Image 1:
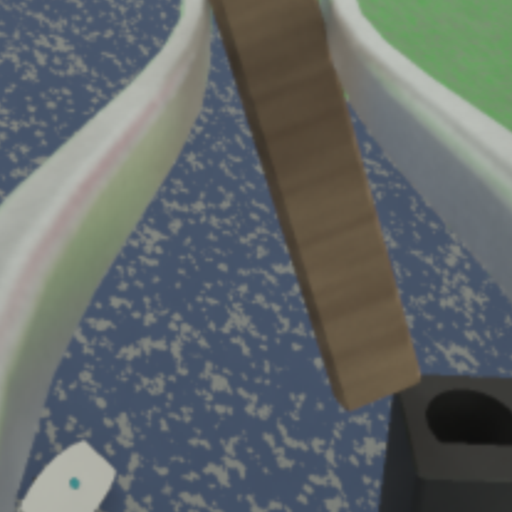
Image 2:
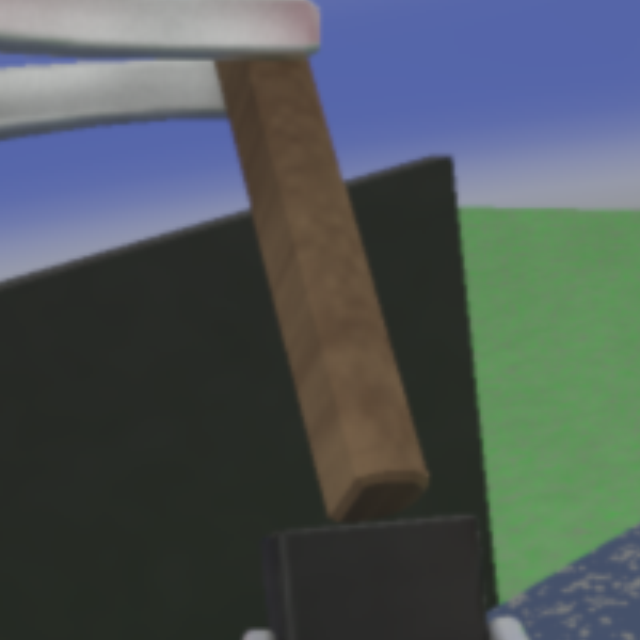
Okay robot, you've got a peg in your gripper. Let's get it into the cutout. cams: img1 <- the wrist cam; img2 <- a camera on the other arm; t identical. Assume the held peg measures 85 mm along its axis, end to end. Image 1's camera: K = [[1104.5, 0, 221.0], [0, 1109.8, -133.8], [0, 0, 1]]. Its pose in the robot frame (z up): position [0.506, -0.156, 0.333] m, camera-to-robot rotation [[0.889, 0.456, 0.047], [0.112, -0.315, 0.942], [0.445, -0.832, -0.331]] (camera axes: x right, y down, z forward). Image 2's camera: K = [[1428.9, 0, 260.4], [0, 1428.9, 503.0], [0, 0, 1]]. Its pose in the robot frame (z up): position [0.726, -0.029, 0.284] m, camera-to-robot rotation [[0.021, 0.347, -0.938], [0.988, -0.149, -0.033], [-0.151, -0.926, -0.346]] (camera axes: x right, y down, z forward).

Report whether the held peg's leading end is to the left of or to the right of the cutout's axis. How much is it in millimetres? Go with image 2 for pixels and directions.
1.5 mm right

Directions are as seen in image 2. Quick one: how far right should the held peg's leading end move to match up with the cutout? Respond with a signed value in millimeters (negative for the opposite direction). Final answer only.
-1.5

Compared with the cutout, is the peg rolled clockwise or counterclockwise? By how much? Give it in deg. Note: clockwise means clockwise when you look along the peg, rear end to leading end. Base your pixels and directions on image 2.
12.3° counterclockwise

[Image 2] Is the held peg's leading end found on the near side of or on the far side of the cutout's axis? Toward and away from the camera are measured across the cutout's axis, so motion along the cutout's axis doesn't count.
Far side

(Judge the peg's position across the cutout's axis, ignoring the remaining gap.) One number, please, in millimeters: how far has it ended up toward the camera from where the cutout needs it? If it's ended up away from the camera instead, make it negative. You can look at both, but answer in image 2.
-14.6 mm

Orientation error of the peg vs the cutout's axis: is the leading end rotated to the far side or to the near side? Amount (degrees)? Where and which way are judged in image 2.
17.8° to the near side

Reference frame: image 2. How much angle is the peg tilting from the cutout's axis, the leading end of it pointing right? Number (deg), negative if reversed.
8.9
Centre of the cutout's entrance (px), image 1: [473, 423]
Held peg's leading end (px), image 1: [376, 382]
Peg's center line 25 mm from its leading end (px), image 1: [338, 253]
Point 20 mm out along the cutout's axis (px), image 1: [490, 306]
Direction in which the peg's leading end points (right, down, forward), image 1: [0.27, 0.89, 0.36]
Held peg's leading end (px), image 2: [374, 502]
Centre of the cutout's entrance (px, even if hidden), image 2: [363, 526]
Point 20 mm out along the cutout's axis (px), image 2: [346, 341]
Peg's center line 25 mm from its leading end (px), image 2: [325, 318]
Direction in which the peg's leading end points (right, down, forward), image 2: [0.21, 0.91, -0.36]
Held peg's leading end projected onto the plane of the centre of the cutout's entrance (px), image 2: [377, 529]
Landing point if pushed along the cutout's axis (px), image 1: [374, 400]

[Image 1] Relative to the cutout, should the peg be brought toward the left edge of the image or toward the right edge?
It should be brought toward the right edge.

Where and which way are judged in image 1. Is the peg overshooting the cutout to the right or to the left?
left

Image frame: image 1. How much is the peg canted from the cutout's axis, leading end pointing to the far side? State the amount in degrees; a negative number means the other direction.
11.4

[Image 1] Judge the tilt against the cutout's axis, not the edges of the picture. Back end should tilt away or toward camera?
away
